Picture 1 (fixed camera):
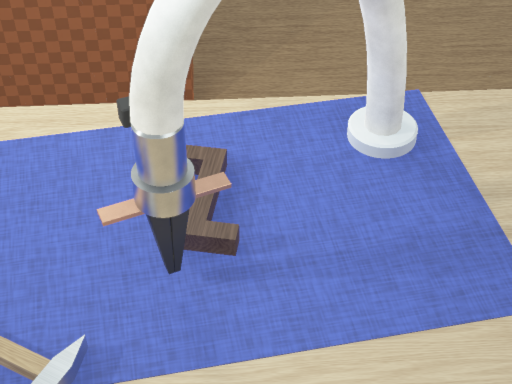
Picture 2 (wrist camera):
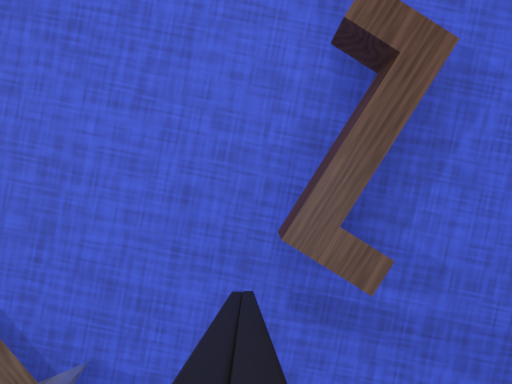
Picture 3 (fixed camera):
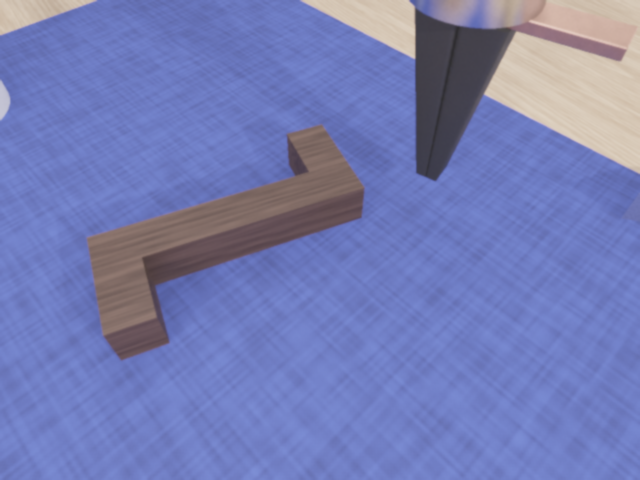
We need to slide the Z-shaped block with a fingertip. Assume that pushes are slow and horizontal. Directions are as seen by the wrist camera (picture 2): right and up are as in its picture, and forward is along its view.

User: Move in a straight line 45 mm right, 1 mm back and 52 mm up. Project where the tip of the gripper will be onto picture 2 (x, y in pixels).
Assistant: (316, 218)

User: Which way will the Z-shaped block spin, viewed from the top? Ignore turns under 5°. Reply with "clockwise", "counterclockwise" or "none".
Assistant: none

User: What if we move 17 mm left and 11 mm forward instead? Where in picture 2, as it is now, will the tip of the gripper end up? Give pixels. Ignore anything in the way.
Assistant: (217, 295)

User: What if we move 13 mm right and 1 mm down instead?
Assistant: (264, 305)

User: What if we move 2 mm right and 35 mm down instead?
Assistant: (246, 361)

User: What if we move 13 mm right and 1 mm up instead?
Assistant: (264, 302)

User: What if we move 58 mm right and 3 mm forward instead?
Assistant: (336, 301)
